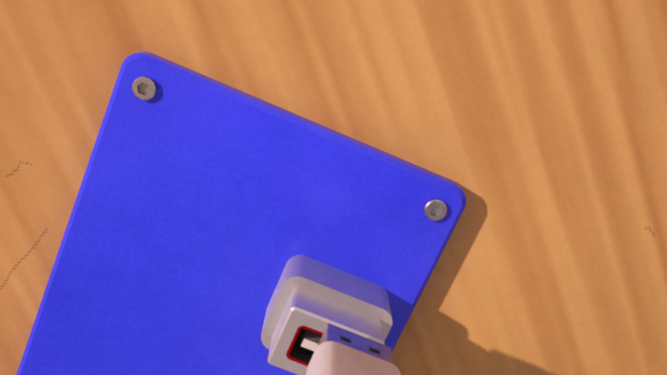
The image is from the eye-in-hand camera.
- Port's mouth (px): (325, 353)
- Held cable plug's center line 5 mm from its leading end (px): (353, 364)
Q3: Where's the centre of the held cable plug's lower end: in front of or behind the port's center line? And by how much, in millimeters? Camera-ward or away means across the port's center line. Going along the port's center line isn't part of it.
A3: In front, 4.6 mm
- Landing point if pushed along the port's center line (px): (352, 328)
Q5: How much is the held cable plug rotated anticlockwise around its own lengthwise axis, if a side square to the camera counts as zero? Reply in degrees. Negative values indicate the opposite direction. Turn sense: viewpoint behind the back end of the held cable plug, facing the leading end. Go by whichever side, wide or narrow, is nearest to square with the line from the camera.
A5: -24
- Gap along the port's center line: 6.7 mm
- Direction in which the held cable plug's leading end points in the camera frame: [0.02, -0.24, 0.97]
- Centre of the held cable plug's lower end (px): (353, 348)
